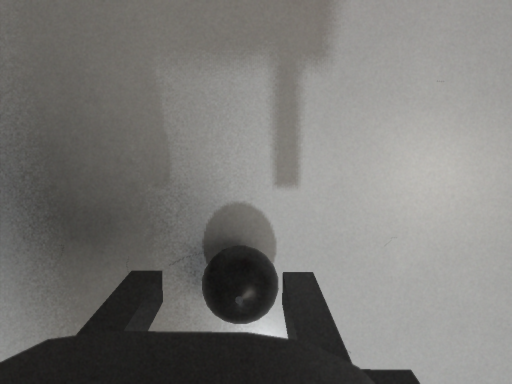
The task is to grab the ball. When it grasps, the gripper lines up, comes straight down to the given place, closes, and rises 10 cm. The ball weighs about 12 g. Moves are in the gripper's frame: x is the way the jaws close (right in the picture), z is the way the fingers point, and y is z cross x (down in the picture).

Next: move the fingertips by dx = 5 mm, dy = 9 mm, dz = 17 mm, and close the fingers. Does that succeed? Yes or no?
No

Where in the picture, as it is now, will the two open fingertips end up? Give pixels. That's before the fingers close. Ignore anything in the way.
[185, 289] and [290, 290]

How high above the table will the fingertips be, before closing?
28 mm

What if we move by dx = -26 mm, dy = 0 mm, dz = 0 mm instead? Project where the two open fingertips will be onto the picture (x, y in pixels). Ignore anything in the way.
[92, 283] and [211, 284]

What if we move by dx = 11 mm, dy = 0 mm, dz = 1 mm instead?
[193, 284] and [311, 285]

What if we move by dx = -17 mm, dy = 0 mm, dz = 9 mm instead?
[123, 275] and [235, 276]

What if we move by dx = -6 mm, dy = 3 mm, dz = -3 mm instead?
[144, 295] and [264, 296]

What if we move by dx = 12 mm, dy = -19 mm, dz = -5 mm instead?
[193, 237] and [318, 239]

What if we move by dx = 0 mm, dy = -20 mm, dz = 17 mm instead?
[171, 221] and [280, 223]

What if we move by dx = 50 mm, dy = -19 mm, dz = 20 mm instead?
[297, 222] and [402, 223]
